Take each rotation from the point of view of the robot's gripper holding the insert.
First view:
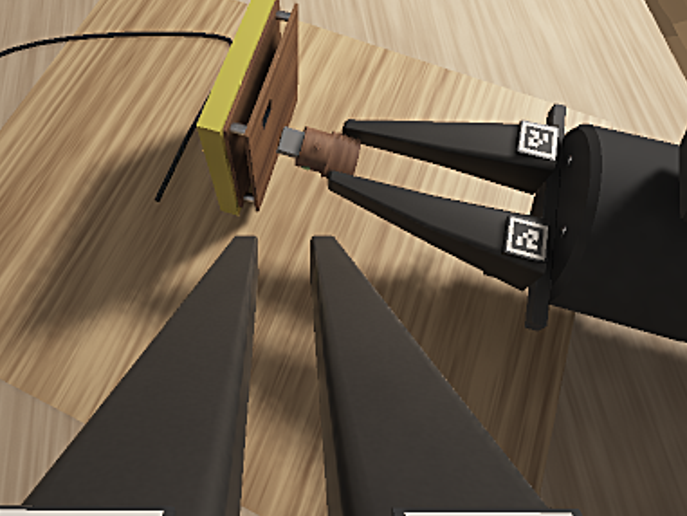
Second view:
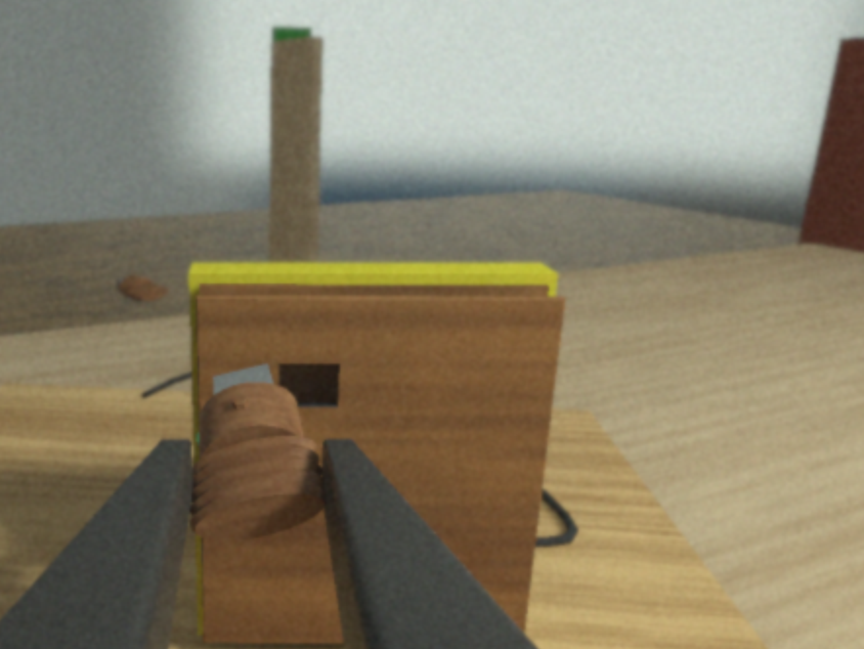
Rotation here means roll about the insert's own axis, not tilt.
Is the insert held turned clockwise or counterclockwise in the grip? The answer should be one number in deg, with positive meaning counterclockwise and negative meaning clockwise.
13

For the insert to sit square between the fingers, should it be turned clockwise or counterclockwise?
Clockwise
